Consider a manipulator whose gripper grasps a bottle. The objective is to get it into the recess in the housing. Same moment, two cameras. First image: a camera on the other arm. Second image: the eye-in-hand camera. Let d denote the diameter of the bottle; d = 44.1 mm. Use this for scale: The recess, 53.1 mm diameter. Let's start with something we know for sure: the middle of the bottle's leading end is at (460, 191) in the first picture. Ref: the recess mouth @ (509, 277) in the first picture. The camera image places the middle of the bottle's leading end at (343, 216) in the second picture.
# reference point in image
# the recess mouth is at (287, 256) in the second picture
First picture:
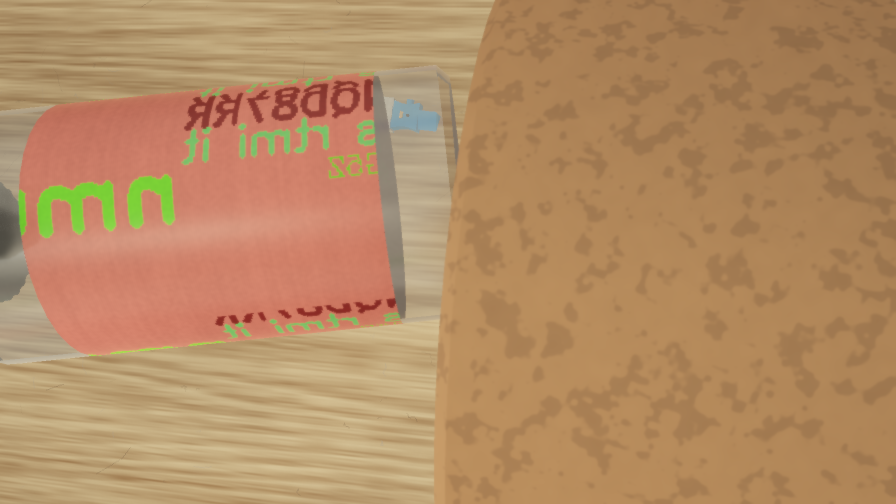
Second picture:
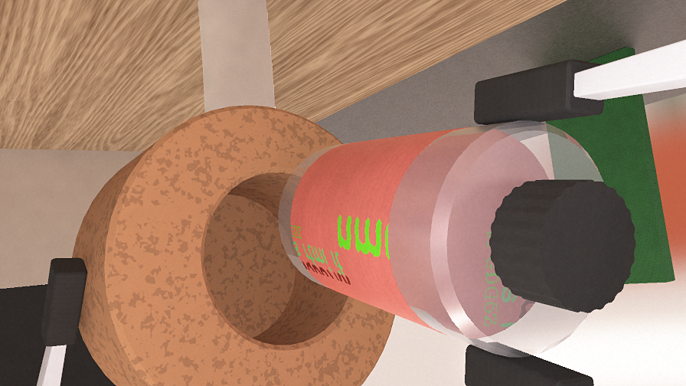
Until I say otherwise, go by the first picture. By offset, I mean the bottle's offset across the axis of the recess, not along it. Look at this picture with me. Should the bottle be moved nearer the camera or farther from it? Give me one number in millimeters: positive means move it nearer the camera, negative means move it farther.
+11.3 mm
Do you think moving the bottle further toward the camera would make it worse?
No
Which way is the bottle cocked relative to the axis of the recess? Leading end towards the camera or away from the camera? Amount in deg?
Away, 12.2°
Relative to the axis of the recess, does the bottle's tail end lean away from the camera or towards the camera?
Towards
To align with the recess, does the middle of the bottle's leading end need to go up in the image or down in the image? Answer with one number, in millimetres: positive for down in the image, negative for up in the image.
13.8
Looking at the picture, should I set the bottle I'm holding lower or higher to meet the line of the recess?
lower
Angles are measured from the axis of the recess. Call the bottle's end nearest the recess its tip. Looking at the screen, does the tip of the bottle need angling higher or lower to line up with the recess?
Lower
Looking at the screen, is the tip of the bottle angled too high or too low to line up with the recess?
Too high
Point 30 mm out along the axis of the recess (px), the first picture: (332, 263)
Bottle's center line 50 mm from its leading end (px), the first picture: (178, 221)
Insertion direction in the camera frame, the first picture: [0.98, 0.07, -0.21]
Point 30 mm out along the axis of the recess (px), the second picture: (344, 245)
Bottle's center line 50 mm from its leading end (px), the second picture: (436, 227)
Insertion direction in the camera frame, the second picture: [-0.58, 0.18, 0.80]
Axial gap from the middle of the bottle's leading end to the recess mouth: 11.2 mm
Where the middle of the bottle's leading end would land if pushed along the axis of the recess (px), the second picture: (323, 221)
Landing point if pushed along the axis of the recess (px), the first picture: (524, 194)
